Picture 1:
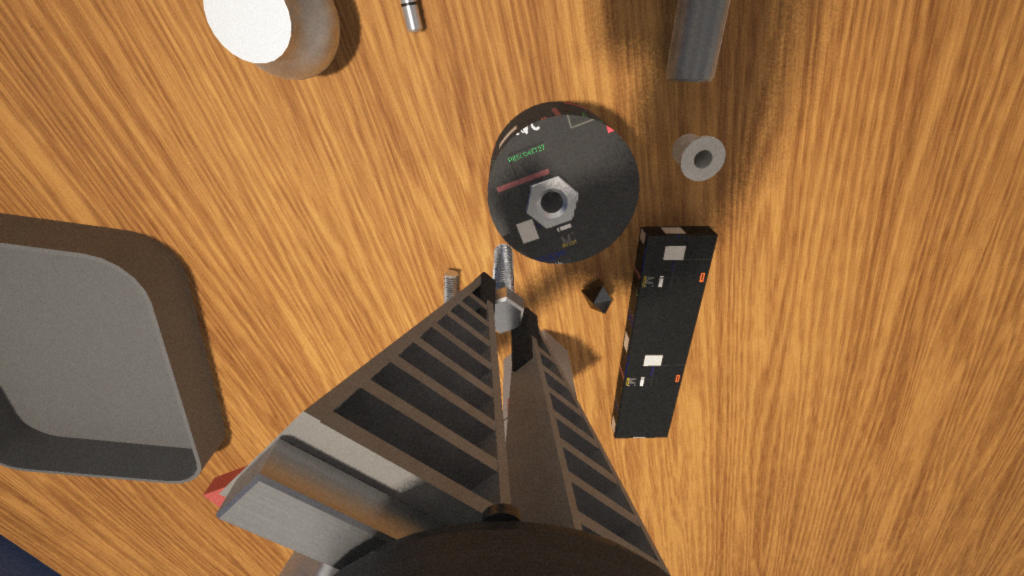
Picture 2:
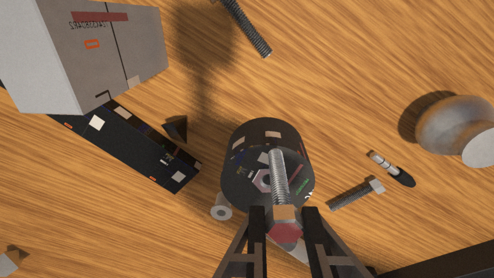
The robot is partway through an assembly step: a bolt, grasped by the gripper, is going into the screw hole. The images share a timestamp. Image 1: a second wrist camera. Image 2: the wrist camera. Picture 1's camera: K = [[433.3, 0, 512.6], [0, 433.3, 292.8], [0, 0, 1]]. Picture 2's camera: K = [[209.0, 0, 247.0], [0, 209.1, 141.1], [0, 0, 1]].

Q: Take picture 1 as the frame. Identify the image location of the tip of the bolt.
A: (503, 252)

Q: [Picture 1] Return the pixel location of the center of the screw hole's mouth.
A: (552, 203)

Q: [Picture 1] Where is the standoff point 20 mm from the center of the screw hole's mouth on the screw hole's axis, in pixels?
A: (557, 221)

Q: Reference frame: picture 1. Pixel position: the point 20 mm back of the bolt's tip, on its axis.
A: (503, 274)

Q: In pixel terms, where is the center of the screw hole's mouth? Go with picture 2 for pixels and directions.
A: (269, 181)

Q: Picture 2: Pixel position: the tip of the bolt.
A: (275, 154)

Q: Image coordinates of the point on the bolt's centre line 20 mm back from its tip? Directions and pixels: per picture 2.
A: (278, 178)

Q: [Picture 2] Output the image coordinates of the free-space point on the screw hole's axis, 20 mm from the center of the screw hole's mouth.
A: (271, 205)

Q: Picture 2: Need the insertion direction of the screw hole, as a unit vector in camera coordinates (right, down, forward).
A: [0.04, -0.51, 0.86]

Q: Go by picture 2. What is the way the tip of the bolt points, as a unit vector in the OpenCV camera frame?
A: [0.04, -0.51, 0.86]

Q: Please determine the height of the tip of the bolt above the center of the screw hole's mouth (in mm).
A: 8

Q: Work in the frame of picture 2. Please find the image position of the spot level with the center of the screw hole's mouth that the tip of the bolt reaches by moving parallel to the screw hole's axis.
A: (274, 145)

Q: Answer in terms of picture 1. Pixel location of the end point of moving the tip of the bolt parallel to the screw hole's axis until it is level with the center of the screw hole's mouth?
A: (503, 243)

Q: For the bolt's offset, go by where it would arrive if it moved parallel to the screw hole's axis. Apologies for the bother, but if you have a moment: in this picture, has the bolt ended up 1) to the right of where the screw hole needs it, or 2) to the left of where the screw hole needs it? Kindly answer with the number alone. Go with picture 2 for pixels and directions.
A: 1

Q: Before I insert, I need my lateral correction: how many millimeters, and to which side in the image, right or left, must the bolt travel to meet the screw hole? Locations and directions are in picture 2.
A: 5 mm, left

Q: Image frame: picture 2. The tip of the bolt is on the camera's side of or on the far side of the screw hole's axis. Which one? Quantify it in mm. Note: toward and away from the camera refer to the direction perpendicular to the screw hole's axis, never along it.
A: 27 mm to the camera's side

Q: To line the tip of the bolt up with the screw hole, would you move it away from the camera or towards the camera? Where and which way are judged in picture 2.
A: away

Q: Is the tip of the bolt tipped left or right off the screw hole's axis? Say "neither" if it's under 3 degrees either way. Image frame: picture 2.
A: neither

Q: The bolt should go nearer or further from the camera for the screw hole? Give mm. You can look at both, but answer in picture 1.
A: Nearer, 15 mm.

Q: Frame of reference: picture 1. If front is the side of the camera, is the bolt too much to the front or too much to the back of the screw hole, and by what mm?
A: Too much to the back, 15 mm.
